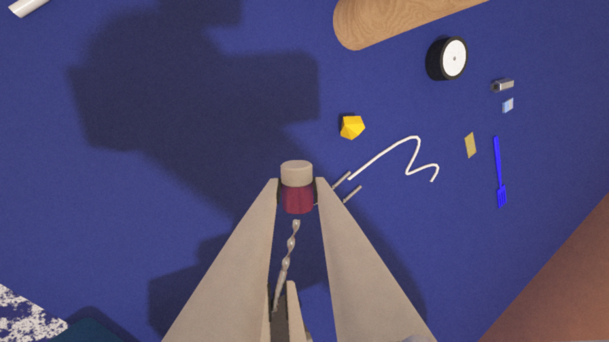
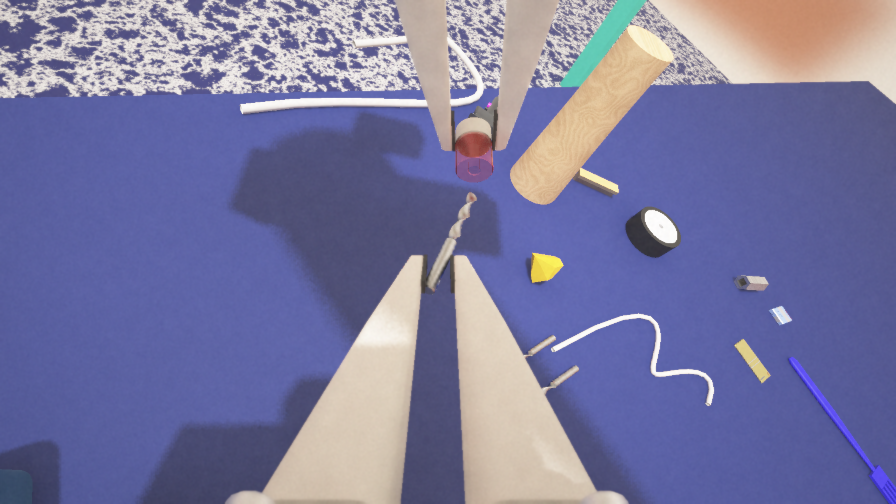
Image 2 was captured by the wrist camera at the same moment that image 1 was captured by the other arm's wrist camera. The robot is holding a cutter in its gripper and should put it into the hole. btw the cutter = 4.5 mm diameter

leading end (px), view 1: (297,219)
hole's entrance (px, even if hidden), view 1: (297,207)
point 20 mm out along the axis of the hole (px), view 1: (299,240)
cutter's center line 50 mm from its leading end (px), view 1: (274,304)
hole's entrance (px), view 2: (474,170)
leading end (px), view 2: (472,196)
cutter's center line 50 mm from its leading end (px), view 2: (431,283)
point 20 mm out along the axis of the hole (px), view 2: (475,209)
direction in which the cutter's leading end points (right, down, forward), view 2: [0.32, -0.66, 0.68]
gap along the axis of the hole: 9.6 mm
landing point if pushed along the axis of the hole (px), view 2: (472,178)
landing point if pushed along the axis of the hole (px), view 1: (296,203)
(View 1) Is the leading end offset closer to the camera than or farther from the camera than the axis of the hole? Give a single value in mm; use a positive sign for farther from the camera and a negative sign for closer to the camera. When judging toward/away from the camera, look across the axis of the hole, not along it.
+4.7
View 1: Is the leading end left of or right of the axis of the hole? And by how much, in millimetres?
left, 0.7 mm
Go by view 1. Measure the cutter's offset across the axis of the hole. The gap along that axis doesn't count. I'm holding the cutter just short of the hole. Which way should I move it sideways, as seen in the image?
Right.
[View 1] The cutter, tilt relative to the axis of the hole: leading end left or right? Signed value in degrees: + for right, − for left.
+17
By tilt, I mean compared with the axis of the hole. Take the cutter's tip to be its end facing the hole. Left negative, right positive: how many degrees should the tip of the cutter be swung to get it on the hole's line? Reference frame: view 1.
-17°
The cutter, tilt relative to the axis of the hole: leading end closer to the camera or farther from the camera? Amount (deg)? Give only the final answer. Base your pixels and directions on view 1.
farther, 16°
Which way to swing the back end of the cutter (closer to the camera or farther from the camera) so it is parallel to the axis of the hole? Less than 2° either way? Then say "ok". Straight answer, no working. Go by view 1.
farther
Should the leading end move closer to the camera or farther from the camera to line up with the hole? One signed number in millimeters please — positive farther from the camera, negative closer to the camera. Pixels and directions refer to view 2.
-4.6
